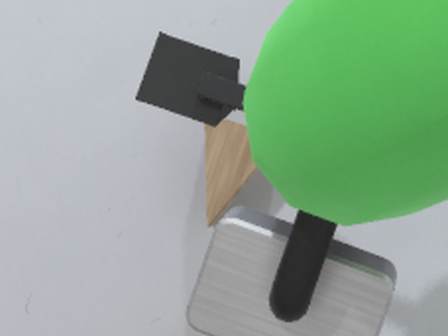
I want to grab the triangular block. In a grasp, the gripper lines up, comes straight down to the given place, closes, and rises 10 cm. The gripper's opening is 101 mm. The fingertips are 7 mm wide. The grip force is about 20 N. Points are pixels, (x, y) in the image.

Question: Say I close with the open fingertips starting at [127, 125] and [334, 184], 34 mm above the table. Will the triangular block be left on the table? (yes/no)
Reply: yes
